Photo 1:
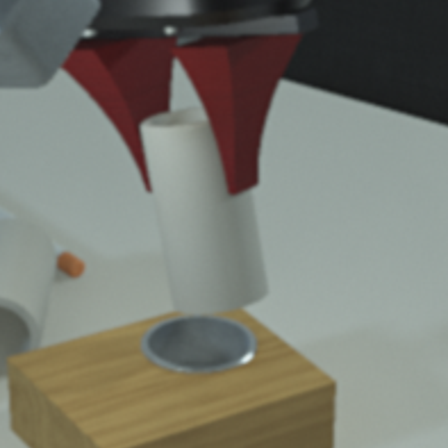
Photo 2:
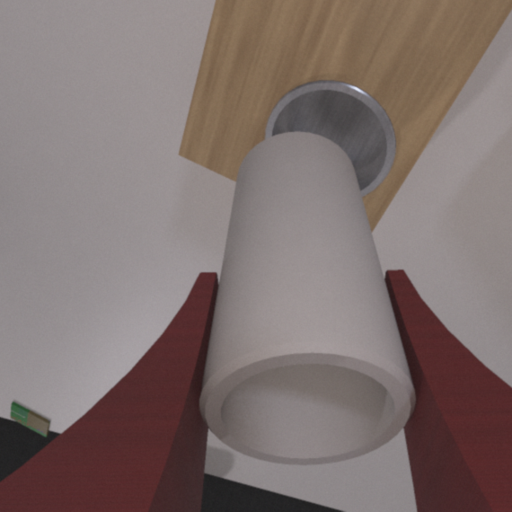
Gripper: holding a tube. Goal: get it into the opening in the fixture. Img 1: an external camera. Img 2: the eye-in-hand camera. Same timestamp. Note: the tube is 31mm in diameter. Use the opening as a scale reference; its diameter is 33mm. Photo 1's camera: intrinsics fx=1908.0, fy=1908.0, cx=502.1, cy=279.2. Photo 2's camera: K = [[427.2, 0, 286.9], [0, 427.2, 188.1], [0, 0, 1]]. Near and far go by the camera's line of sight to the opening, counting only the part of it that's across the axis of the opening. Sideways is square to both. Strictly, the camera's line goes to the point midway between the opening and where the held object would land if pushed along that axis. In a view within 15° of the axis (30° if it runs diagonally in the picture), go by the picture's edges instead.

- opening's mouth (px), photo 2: (327, 147)
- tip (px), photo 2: (296, 185)
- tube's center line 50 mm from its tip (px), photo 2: (304, 353)
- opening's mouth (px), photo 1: (199, 341)
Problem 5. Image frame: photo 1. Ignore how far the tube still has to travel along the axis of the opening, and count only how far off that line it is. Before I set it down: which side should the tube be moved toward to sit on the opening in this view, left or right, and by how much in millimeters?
Left, 6.9 millimeters
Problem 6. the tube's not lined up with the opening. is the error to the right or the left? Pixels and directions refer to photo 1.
to the right
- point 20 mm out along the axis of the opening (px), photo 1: (199, 287)
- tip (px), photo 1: (221, 298)
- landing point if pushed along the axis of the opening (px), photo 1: (220, 341)
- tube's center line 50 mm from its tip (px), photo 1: (194, 148)
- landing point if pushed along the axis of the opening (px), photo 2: (309, 159)
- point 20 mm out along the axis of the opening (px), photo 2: (312, 180)
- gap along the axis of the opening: 15.6 mm
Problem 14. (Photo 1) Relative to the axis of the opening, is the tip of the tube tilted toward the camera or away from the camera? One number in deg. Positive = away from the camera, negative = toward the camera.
-12
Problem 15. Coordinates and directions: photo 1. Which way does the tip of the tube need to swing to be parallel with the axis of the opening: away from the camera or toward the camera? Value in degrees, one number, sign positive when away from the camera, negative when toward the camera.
+12
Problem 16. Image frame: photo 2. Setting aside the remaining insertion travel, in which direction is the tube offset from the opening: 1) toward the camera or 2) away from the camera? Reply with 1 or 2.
2
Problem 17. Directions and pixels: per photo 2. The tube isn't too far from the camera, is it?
Yes, it is.
